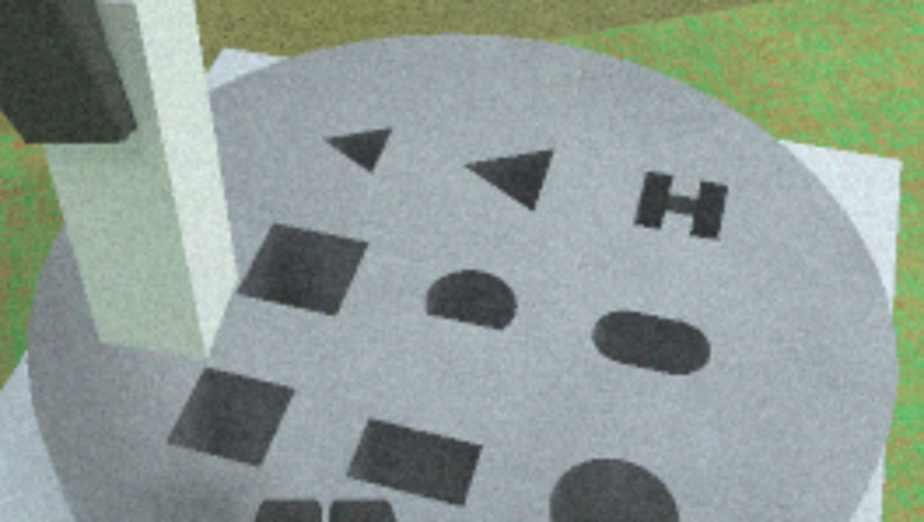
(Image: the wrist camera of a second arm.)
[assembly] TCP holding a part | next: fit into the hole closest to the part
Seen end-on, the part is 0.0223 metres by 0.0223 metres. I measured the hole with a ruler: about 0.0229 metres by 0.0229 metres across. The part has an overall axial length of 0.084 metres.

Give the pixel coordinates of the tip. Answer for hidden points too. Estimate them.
(171, 312)
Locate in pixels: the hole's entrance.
(231, 415)
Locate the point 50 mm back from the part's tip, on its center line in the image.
(128, 123)
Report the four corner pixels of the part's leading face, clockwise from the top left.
(140, 271), (231, 283), (203, 356), (108, 343)
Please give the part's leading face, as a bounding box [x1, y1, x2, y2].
[108, 271, 231, 356]
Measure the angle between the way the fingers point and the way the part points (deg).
9 degrees
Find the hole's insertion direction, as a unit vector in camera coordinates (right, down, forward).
[0.06, 0.67, 0.74]
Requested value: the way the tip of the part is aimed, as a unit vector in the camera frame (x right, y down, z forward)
[0.06, 0.67, 0.74]
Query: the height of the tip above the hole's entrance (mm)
35.6 mm
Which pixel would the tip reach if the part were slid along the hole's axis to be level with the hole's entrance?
(194, 417)
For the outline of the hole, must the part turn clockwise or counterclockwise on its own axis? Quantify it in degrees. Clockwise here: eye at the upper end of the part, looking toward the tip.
Clockwise, 6 degrees
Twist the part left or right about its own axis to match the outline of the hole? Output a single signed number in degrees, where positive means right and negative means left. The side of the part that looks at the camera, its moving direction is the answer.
-6
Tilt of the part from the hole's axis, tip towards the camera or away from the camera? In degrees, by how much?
0 degrees
